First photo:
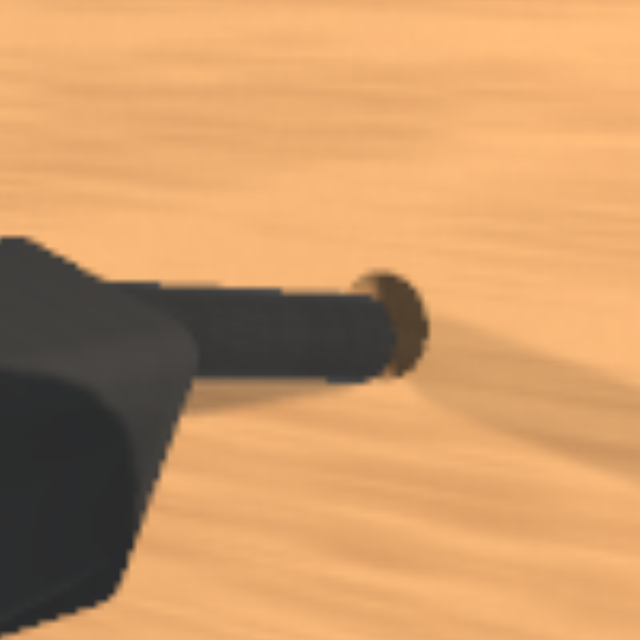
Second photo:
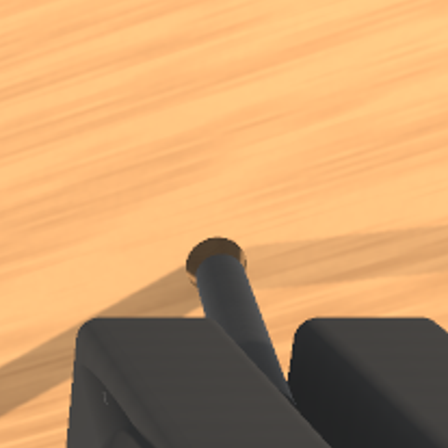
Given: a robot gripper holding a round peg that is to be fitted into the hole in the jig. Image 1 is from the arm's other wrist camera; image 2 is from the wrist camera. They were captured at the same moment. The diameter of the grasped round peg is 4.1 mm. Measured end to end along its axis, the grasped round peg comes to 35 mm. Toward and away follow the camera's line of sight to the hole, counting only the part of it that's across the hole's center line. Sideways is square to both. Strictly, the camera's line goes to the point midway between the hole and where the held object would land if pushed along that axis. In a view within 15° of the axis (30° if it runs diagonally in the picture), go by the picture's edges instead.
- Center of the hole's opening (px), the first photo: x=382, y=325
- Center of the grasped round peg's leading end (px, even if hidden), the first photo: x=367, y=338
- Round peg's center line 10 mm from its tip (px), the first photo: x=225, y=333
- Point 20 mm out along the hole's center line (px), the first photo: x=105, y=340
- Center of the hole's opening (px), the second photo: x=215, y=265
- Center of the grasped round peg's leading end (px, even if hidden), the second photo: x=219, y=275
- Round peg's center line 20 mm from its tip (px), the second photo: x=243, y=349
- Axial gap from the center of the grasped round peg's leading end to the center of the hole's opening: 0.11 cm
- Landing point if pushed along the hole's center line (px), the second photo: x=217, y=271
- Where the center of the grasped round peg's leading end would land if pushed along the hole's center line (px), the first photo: x=382, y=337
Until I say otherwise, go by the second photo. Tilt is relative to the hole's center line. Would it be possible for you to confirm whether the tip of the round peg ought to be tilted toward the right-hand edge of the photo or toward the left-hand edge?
It ought to be tilted toward the left-hand edge.
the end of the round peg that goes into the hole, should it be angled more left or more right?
left
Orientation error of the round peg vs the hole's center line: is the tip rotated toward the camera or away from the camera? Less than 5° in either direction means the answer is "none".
none
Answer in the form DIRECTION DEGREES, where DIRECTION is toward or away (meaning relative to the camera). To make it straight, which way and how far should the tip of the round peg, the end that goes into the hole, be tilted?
toward 4
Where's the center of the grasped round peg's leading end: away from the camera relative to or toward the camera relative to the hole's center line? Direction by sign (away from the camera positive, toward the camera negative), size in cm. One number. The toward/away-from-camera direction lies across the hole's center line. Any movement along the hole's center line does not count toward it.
+0.06
